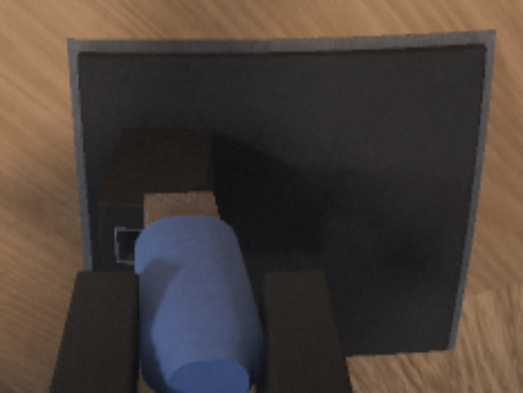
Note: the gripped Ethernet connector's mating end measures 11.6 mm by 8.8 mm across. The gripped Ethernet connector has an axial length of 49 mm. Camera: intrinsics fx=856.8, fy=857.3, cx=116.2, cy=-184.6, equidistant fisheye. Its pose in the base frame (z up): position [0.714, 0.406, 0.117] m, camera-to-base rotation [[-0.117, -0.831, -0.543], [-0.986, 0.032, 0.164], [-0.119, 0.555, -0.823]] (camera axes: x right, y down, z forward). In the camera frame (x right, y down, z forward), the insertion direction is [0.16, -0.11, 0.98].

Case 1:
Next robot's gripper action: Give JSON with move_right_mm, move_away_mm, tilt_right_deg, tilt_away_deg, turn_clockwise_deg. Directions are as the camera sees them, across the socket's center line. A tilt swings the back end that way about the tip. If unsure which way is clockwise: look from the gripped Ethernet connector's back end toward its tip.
{"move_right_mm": -3.4, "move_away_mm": 11.4, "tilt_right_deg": -9, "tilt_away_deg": 6, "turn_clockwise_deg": -2}

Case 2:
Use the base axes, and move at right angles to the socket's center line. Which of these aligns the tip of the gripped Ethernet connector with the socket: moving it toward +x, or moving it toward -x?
-x

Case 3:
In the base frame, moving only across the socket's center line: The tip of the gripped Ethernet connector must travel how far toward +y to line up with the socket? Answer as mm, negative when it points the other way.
+5.5

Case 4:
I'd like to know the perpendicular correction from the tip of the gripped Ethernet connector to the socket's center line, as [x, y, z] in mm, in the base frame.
[-9.4, 5.5, 4.9]

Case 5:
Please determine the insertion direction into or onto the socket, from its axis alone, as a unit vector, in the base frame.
[-0.46, 0.00, -0.89]
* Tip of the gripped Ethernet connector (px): [178, 208]
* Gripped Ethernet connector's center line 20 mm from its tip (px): [188, 268]
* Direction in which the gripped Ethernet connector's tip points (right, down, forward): [-0.01, -0.03, 1.00]
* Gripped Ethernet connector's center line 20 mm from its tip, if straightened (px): [165, 276]
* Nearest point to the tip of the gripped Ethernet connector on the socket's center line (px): [149, 256]
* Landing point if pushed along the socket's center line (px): [180, 199]
